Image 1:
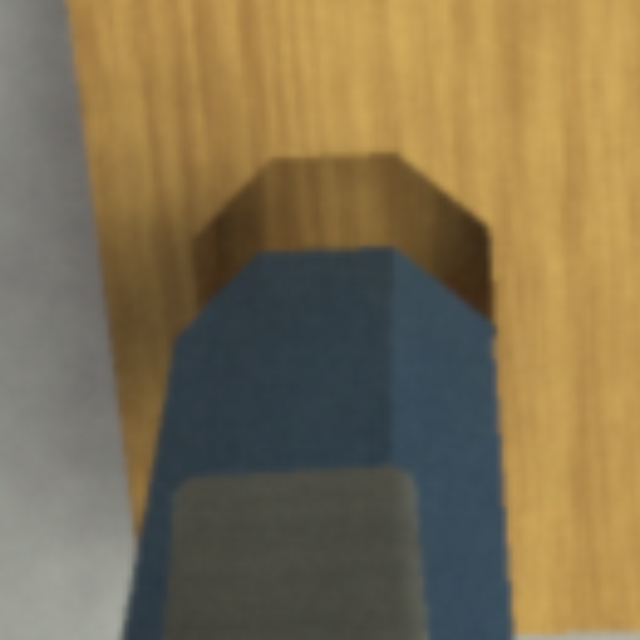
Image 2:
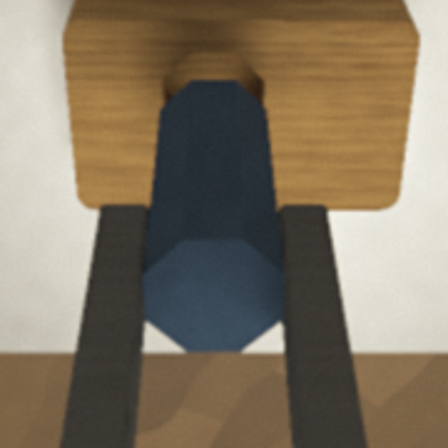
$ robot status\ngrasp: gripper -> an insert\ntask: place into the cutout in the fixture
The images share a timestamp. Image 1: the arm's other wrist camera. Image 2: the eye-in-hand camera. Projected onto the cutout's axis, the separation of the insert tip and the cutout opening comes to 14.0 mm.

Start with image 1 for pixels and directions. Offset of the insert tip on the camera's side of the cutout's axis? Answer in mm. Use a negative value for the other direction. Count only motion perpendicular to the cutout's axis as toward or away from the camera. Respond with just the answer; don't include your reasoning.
0.0
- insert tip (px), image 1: (337, 388)
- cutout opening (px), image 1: (344, 288)
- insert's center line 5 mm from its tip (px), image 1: (335, 427)
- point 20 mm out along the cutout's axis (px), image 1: (337, 435)
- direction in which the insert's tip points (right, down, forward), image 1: [0.09, -0.37, 0.92]
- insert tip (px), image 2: (213, 129)
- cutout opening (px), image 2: (213, 100)
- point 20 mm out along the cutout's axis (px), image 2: (213, 143)
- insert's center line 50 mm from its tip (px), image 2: (213, 266)
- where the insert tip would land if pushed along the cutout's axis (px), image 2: (213, 100)
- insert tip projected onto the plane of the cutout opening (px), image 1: (342, 288)
